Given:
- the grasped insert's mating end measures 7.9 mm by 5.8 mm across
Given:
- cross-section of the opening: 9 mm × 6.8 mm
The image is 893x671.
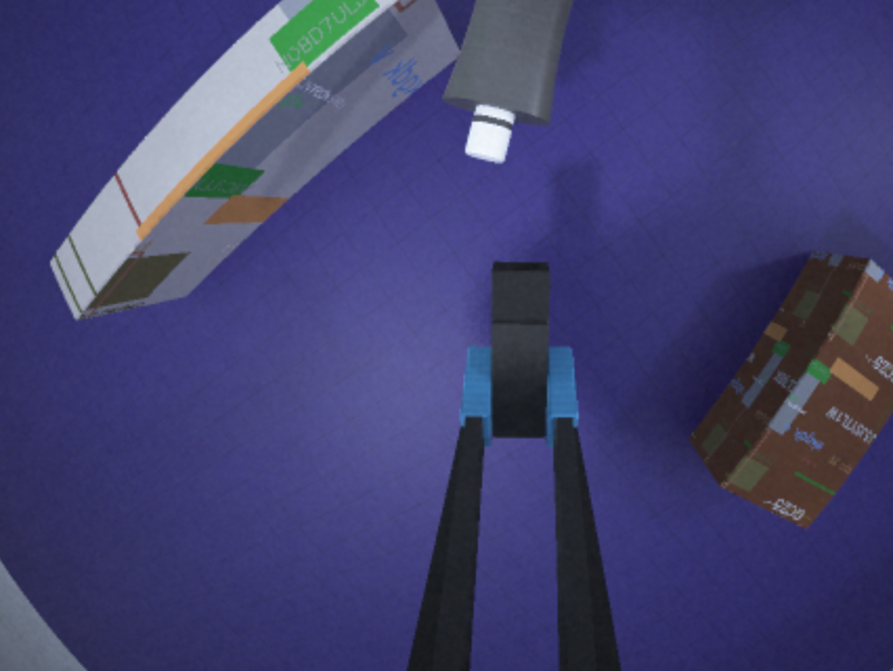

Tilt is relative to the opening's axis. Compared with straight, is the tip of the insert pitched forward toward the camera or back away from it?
The tip is pitched forward toward the camera.
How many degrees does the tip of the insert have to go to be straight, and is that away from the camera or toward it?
10°, away from the camera
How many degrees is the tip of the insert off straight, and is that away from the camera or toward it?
10°, toward the camera
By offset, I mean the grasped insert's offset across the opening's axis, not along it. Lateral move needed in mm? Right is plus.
7.5 mm
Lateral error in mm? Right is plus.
-7.5 mm
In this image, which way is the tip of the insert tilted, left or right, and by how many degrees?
Left, 13 degrees
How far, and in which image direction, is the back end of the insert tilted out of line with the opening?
13° to the right
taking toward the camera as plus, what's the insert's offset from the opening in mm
+8.6 mm
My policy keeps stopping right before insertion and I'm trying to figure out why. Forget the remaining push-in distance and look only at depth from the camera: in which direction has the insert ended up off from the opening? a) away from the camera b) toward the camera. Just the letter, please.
b
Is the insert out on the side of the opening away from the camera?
No
